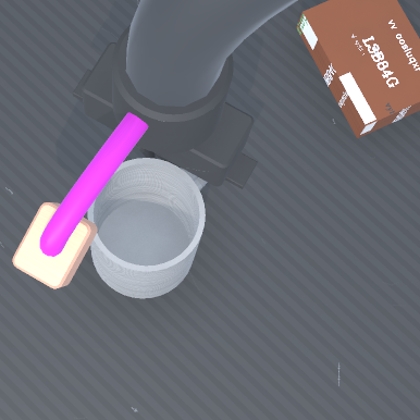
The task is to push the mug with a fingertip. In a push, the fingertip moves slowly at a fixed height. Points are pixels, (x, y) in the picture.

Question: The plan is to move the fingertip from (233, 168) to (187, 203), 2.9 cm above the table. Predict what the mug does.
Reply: It slides along with almost no turn.
